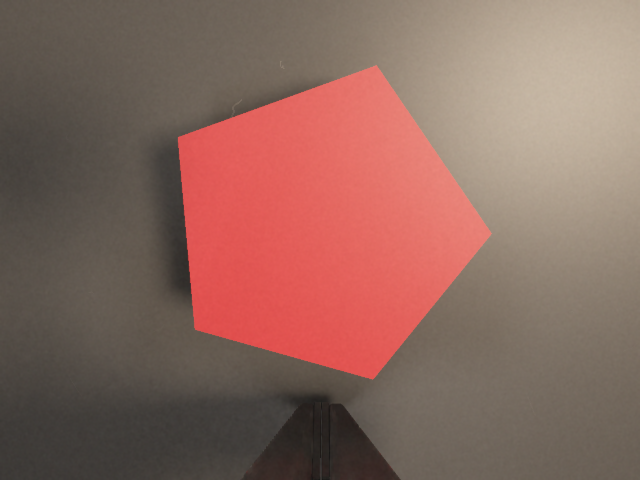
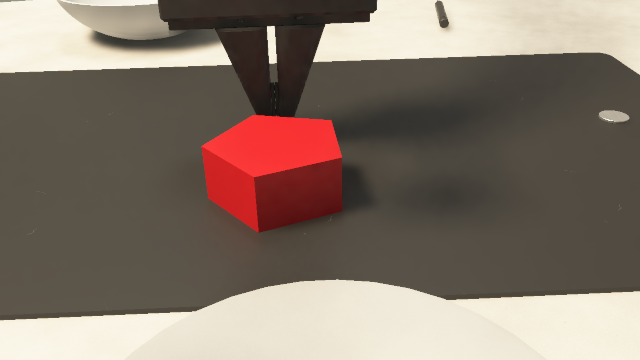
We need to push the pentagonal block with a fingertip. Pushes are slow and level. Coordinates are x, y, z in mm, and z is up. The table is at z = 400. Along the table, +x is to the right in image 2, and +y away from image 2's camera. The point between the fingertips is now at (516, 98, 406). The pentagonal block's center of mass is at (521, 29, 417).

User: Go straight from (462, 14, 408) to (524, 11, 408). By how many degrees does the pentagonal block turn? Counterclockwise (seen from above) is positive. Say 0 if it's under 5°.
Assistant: 17
